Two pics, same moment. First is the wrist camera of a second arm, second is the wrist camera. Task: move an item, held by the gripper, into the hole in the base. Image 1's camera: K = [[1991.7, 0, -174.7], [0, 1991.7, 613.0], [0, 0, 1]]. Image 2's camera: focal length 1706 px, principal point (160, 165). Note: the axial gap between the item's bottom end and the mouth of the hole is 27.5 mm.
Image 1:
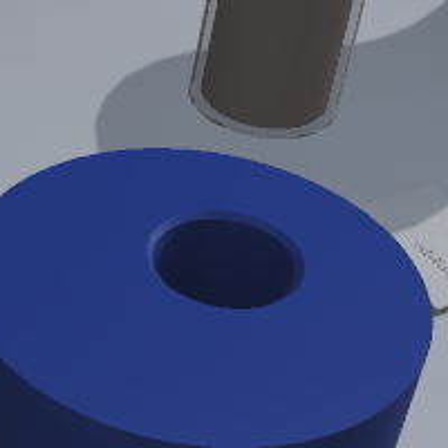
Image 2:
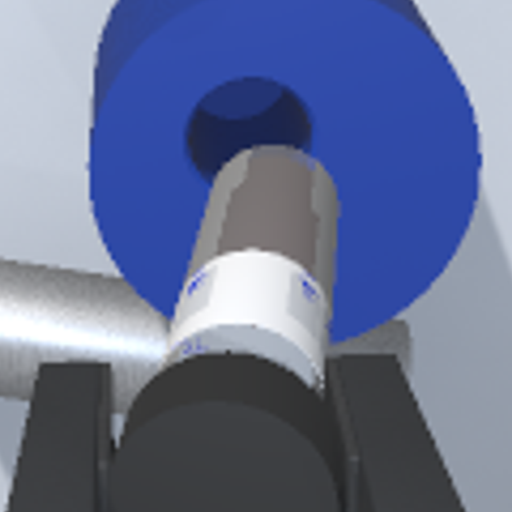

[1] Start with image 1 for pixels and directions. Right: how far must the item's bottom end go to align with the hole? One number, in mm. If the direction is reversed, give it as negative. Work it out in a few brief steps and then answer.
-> Tip at (260, 108), hole at (225, 258)
Gap along the axis ≈ 27.5 mm
Pushed straight in, it lands at (223, 266)
Its miss has a component of 0.0 px left
Scale that way ≈ 6.79 px/mm
Offset = 0.0 / 6.79 = 0.0 mm
So: 0.0
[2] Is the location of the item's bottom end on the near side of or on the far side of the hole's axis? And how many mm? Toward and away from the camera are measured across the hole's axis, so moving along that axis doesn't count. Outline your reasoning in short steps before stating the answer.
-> Image 1: tip at (260, 108), hole at (225, 258)
Image 2: tip at (274, 204), hole at (250, 141)
Let g be the gap along the axis, d the offset away from image 1's camera, and s the offset to the right in image 1
s ≈ 0.0 mm
In image 1 it looks 20.8 mm out along the axis: 0.8 g + 0.6 d = 20.8
In image 2 it looks 1.7 mm across the axis (right is positive): -0.82 d + 0.57 s = 1.7
Solving: g = 27.6 mm, d = -2.1 mm
So: Near side, 2.1 mm
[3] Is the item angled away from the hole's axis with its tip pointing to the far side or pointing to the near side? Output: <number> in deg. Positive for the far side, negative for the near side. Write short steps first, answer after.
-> If it were straight, the item would be seen about 57° from end-on
It's seen about 66° from end-on
Its tail end leans 66 - 57 = 9° to the far side, so its tip points to the near side
So: -9
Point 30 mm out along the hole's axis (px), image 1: (266, 84)
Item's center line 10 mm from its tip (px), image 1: (276, 39)
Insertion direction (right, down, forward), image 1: [-0.04, 0.67, 0.74]
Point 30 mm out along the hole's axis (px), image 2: (263, 205)
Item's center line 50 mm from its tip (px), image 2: (252, 326)
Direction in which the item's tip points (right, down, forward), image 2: [0.12, -0.30, 0.95]
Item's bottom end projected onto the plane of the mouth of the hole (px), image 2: (261, 146)
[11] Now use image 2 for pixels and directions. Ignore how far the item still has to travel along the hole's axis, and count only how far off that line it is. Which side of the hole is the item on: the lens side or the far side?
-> the far side
